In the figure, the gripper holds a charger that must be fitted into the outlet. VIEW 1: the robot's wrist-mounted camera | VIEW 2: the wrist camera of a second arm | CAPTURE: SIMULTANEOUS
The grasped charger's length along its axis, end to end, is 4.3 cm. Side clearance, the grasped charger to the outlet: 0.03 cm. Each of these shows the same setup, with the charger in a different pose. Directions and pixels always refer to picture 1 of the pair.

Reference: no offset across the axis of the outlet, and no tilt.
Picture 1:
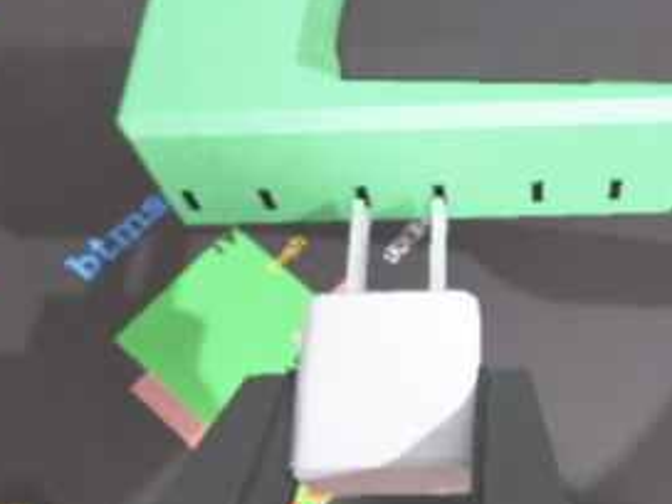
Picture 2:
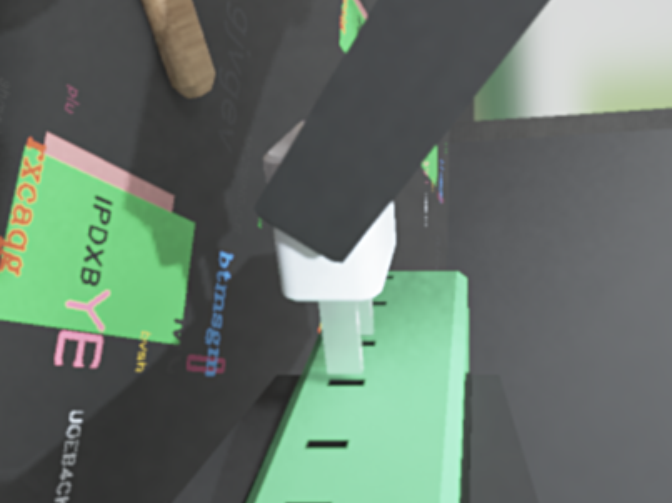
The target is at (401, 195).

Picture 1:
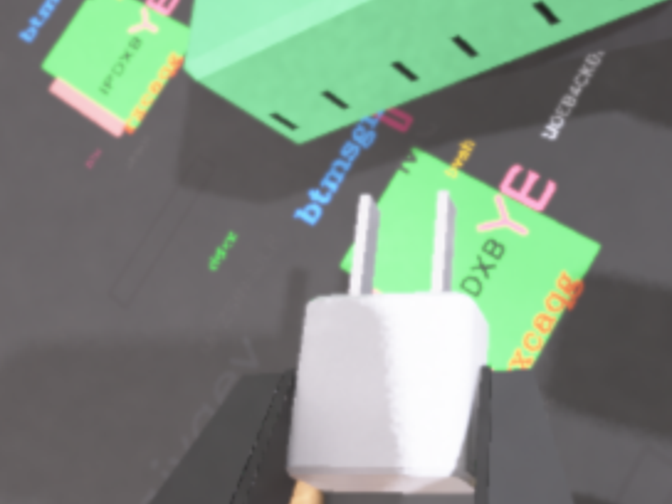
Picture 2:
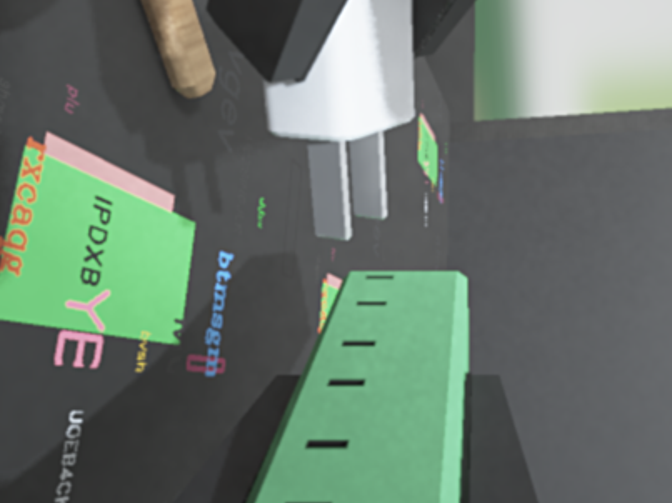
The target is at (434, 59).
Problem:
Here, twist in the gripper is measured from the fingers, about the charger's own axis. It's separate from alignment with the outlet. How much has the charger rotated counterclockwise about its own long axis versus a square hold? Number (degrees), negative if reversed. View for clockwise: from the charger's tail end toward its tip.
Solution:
9

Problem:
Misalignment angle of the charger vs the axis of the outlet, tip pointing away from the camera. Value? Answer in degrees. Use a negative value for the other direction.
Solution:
-3

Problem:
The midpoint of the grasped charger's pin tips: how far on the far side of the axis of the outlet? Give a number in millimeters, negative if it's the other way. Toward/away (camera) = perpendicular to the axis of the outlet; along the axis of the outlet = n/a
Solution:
1

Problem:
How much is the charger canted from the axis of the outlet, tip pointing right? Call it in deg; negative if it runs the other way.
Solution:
4
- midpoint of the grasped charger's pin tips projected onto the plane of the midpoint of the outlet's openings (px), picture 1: (410, 63)
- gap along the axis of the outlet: 27 mm

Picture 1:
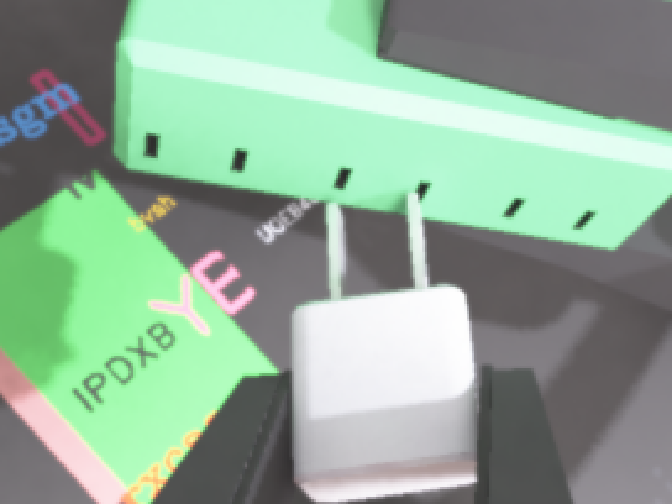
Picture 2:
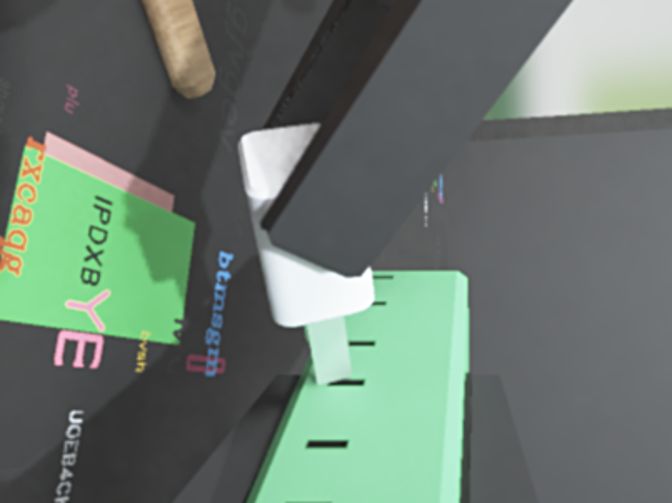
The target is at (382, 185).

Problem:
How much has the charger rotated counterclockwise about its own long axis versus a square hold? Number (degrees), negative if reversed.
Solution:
0

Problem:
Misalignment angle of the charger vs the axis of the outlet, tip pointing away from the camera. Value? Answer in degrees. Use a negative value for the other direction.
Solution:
-1

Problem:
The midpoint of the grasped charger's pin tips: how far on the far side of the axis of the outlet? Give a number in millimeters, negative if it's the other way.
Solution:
5

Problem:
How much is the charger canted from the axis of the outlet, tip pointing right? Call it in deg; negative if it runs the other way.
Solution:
-7
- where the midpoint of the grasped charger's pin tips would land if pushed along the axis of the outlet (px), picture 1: (374, 199)
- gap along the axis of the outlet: 1 mm

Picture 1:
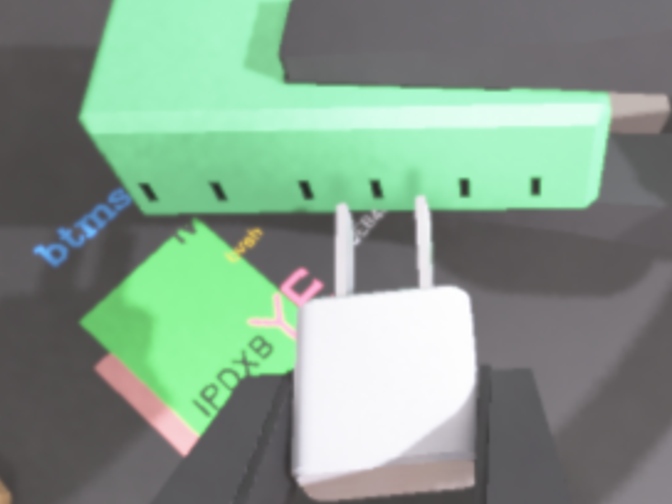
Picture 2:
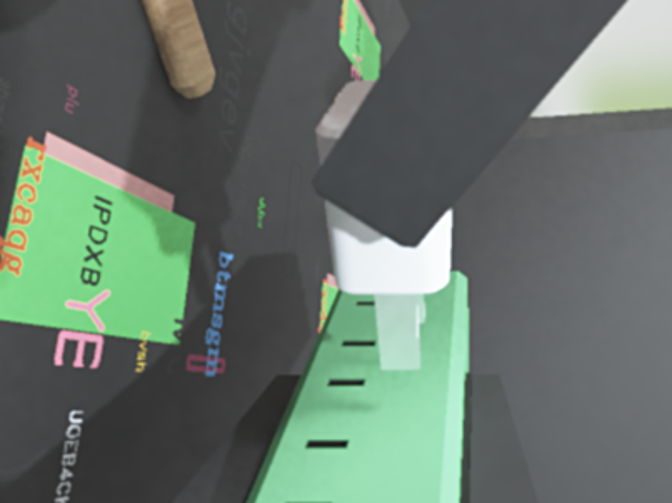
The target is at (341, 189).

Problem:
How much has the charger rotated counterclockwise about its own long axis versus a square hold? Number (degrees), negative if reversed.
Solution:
0

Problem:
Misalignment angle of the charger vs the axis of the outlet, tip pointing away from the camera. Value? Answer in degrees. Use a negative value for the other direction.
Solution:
1

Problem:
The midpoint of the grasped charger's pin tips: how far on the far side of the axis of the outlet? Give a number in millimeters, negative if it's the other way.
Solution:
-13

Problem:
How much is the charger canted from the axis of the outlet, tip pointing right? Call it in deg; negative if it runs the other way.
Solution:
-4
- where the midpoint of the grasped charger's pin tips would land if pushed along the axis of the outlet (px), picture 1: (387, 153)
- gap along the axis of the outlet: 11 mm

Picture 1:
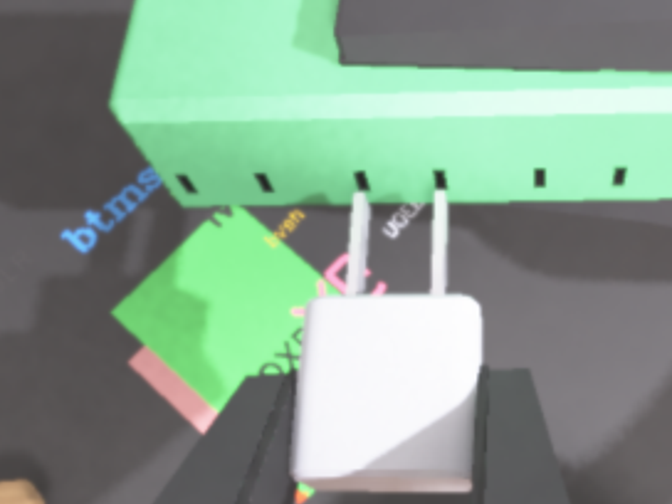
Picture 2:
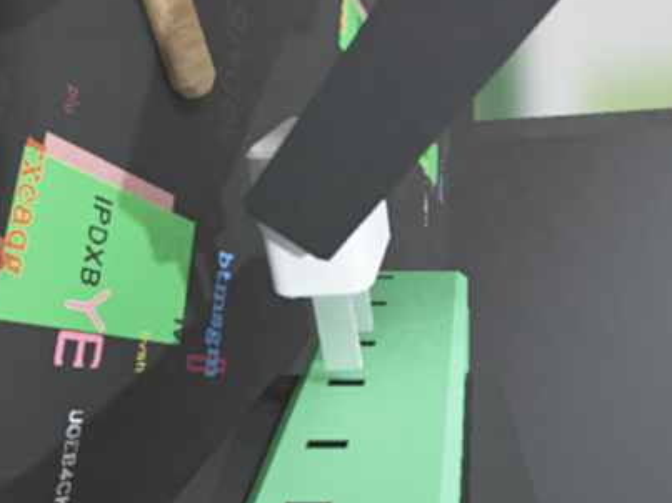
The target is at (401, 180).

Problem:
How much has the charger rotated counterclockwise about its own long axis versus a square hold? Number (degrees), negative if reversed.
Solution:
-1

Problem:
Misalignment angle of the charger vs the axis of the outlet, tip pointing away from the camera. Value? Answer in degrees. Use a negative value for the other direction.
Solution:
-3

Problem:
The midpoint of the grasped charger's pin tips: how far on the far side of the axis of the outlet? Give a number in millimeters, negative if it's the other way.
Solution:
0

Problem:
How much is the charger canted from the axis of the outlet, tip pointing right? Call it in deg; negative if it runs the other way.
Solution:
0
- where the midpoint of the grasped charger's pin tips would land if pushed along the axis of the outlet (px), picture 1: (402, 180)
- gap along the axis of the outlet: 3 mm

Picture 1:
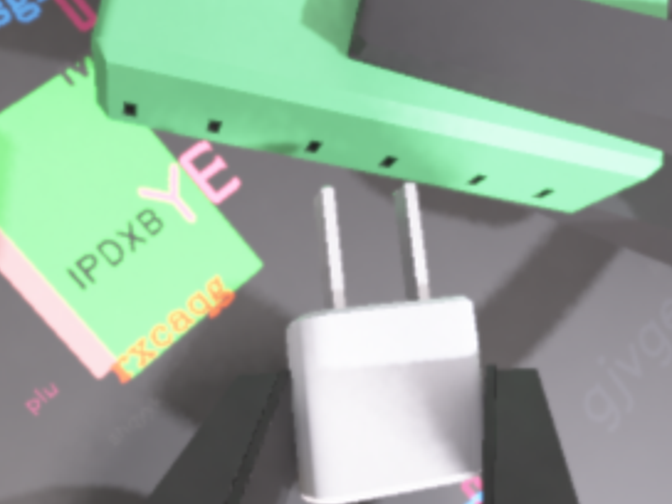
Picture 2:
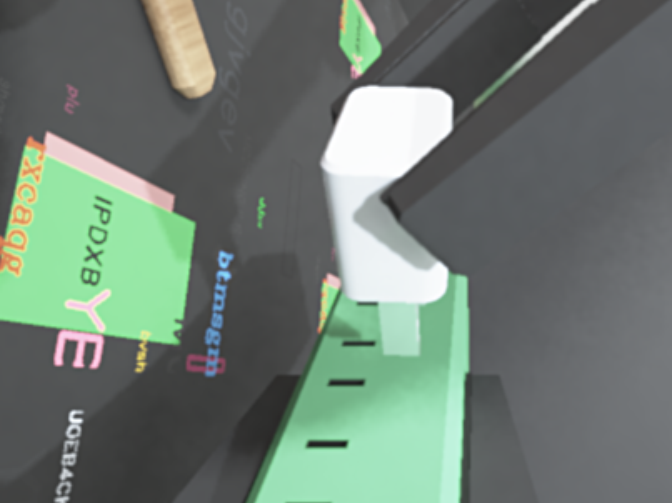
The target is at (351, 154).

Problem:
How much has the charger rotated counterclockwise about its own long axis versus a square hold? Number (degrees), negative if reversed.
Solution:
-24

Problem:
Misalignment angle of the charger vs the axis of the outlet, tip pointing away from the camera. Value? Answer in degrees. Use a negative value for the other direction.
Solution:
-1

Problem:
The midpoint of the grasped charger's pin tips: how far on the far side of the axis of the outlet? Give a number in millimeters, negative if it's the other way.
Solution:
-10

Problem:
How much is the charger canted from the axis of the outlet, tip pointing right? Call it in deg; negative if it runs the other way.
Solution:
-14
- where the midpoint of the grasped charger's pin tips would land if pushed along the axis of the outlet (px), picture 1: (371, 137)
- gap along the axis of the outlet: 8 mm
